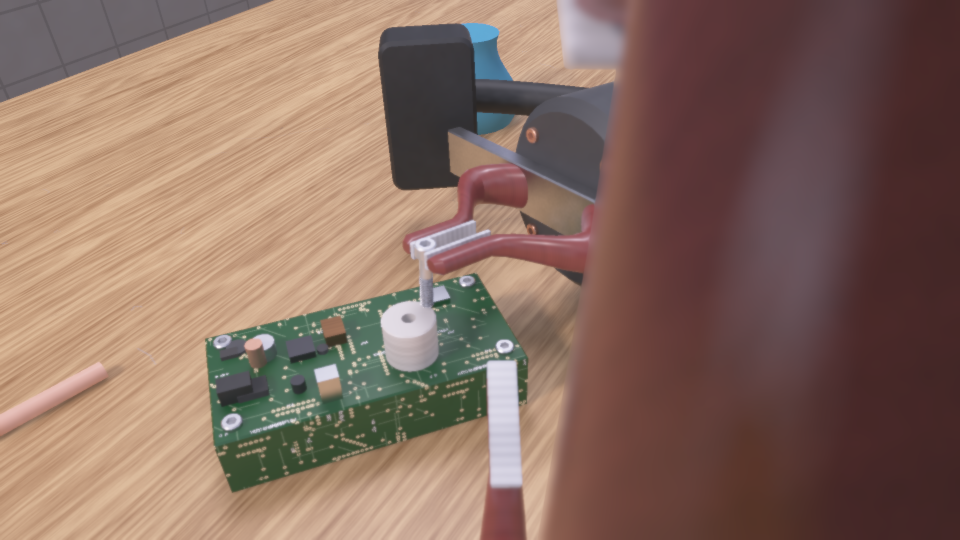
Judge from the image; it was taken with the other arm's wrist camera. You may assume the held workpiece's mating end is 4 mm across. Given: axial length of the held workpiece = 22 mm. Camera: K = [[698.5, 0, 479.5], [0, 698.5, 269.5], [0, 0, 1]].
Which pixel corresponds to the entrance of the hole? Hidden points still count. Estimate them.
(408, 318)
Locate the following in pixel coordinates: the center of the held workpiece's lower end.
(427, 304)
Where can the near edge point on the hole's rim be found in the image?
(408, 323)
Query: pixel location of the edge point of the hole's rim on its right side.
(415, 317)
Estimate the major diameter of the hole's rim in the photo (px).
15
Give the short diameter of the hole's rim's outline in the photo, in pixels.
10
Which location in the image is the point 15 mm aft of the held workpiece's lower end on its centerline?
(425, 263)
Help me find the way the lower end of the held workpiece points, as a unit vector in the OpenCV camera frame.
[-0.02, 0.80, 0.60]
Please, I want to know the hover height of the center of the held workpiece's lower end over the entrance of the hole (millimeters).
1.3
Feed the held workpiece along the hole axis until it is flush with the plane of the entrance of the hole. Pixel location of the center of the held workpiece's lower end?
(427, 307)
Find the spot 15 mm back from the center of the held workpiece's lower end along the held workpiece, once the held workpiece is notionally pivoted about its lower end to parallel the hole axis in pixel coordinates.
(423, 263)
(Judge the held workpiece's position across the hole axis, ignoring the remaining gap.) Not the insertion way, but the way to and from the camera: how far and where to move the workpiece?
3.9 mm closer to the camera
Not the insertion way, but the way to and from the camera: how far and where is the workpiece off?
3.9 mm too far from the camera
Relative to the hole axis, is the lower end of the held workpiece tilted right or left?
left
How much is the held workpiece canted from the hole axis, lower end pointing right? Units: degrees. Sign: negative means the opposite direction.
-3
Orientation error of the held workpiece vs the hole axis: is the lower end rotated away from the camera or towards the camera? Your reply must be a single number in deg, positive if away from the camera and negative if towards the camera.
0
